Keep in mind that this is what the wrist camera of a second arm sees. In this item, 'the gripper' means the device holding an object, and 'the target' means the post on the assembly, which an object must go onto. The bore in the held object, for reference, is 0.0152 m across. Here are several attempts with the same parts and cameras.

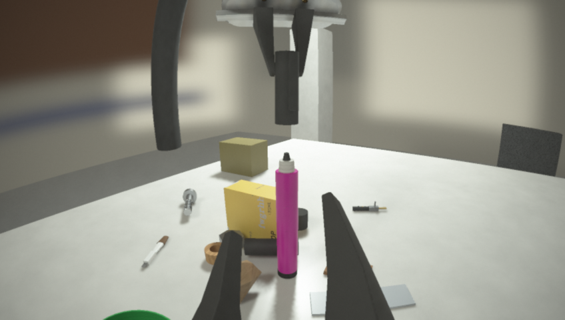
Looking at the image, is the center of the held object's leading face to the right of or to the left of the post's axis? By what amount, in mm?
0.3 mm right

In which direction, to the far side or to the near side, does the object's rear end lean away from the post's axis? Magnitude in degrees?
0.4 degrees to the near side
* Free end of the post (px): (286, 152)
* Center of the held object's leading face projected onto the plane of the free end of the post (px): (286, 152)

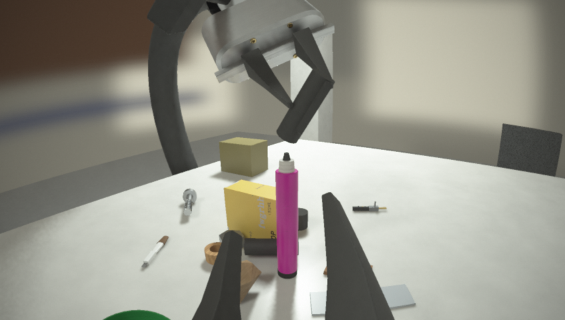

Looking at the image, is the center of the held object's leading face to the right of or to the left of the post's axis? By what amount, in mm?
0.3 mm right

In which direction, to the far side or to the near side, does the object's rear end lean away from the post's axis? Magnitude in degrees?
17.4 degrees to the near side
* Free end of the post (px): (286, 152)
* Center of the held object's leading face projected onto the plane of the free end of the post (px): (286, 153)

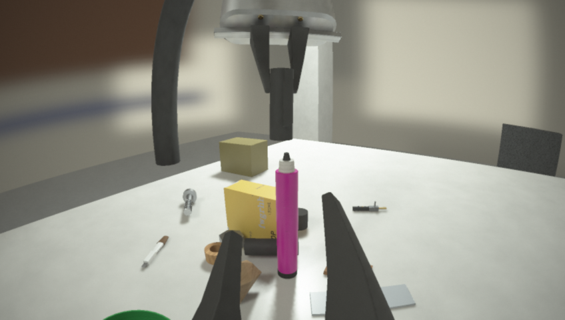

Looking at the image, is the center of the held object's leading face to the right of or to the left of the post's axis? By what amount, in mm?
4.3 mm left

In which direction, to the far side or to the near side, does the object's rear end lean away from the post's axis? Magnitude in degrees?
3.4 degrees to the far side
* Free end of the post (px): (286, 152)
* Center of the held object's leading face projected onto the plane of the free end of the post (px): (281, 152)

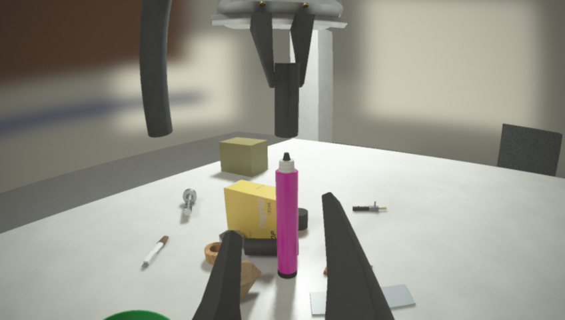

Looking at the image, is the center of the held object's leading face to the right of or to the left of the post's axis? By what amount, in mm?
0.0 mm

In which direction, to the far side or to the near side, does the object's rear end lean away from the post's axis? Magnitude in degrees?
6.7 degrees to the near side
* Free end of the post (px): (286, 152)
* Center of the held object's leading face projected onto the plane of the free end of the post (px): (286, 152)

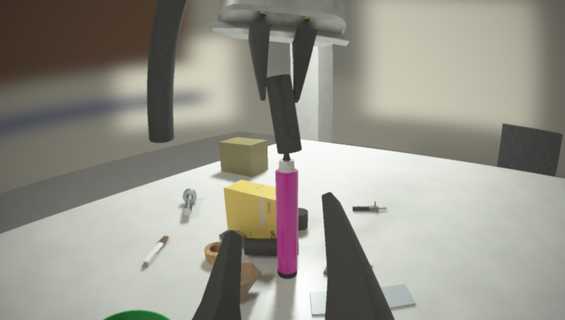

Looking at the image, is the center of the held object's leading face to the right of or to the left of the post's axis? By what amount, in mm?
2.6 mm right

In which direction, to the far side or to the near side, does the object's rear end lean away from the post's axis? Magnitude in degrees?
3.5 degrees to the far side
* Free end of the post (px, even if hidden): (286, 152)
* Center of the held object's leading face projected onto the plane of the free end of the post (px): (289, 157)

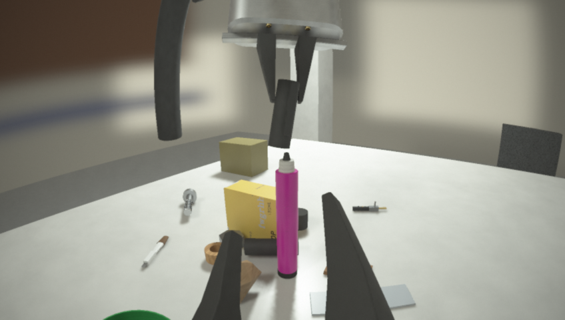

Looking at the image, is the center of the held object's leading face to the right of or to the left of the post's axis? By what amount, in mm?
6.2 mm left

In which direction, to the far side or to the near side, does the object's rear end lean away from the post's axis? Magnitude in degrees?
6.6 degrees to the far side
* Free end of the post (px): (286, 152)
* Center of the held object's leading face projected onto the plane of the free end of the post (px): (278, 149)

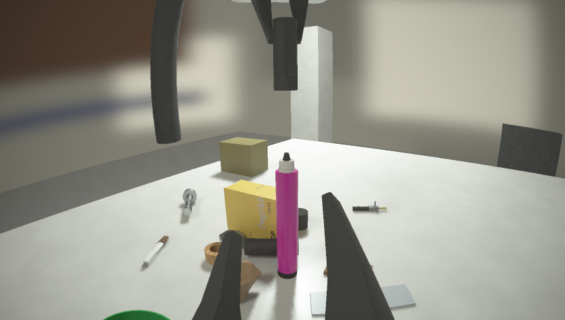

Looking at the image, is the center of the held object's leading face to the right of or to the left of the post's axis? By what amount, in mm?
0.0 mm

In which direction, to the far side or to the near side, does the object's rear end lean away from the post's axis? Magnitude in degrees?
0.0 degrees
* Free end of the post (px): (286, 152)
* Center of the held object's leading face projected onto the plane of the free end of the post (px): (286, 152)

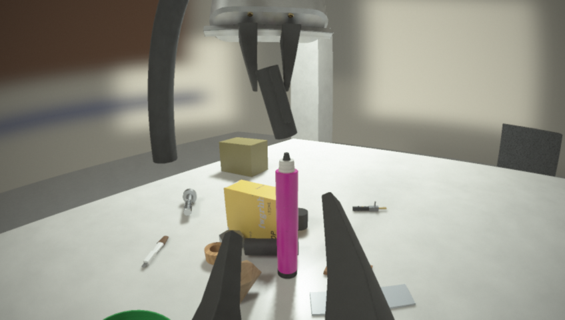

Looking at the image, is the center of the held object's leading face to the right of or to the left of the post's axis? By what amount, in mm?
0.0 mm

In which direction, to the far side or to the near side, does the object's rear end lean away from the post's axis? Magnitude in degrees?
2.4 degrees to the near side
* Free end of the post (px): (286, 152)
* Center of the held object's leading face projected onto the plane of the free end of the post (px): (286, 151)
